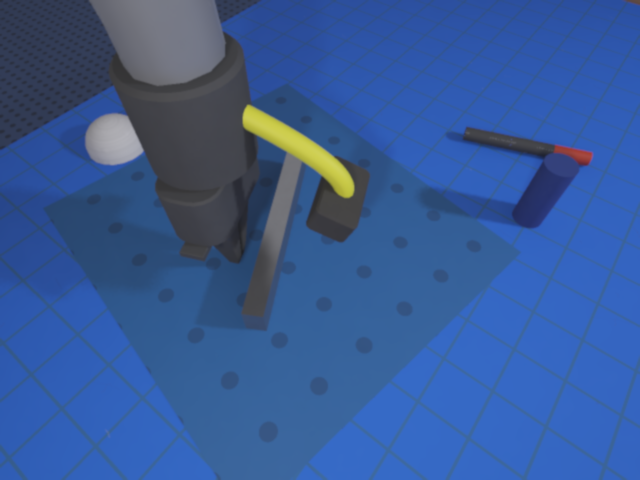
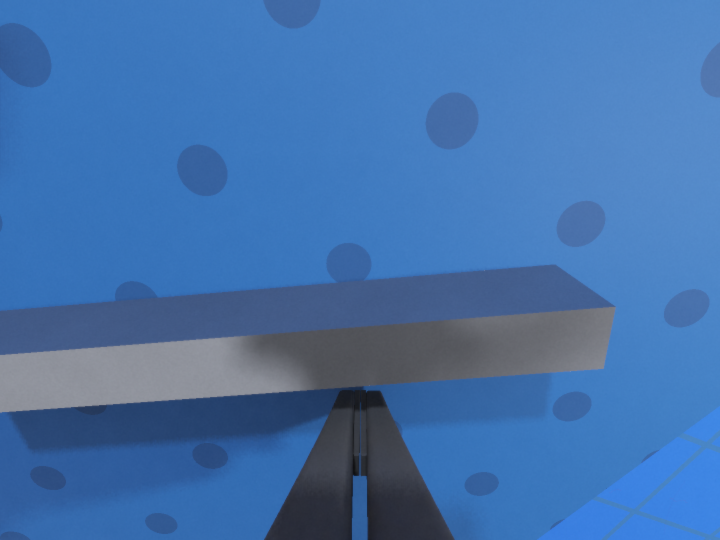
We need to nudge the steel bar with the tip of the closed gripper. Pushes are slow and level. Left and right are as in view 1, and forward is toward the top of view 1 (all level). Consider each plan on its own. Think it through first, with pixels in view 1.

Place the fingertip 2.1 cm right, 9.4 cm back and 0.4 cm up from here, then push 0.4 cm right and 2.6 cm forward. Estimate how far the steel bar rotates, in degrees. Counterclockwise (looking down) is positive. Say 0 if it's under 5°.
Center of mass: [278, 228]
Path: [248, 351] to [256, 322]
The line of the push goes through the center of mass.
That leaves almost no lever to turn it.
Answer: 0

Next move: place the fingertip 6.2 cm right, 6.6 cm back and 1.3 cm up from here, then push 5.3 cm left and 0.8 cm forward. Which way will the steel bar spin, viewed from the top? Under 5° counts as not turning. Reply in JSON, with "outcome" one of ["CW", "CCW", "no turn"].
Center of mass: [278, 228]
Path: [298, 314] to [236, 305]
Looking along the push, its line passes 8.9 cm left of the center of mass.
Pushing on the left turns it clockwise.
Answer: {"outcome": "CW"}

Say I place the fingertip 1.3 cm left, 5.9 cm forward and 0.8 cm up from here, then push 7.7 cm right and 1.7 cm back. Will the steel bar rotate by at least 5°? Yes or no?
Center of mass: [278, 228]
Path: [230, 204] to [304, 217]
Looking along the push, its line passes 2.0 cm left of the center of mass.
Pushing on the left turns it clockwise.
Answer: Yes

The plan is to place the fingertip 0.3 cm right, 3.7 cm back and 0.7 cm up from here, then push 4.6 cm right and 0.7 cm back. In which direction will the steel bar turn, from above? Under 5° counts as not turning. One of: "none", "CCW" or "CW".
Center of mass: [278, 228]
Path: [234, 288] to [285, 295]
Looking along the push, its line passes 6.9 cm right of the center of mass.
Pushing on the right turns it counterclockwise.
Answer: CCW

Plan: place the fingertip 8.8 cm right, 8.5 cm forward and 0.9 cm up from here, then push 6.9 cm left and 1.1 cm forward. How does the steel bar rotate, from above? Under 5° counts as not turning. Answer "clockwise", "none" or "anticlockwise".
Center of mass: [278, 228]
Path: [327, 184] to [263, 177]
Looking along the push, its line passes 6.5 cm right of the center of mass.
Pushing on the right turns it counterclockwise.
Answer: anticlockwise
